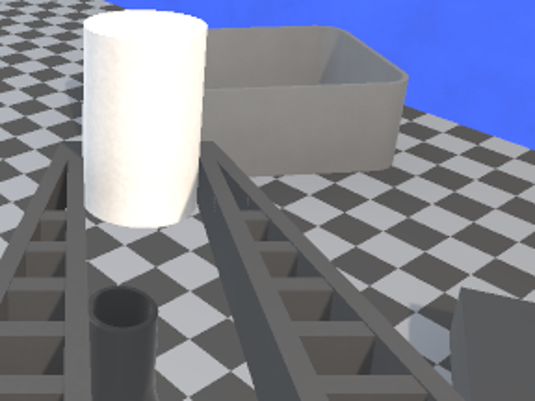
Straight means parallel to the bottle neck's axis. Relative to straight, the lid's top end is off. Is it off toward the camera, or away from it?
away
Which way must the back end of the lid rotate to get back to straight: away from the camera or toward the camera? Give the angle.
Toward the camera, 3.2°
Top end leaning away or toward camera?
away
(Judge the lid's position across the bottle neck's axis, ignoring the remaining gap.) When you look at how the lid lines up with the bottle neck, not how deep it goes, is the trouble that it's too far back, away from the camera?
No
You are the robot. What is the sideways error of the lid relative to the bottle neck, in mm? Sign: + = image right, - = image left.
+2.2 mm
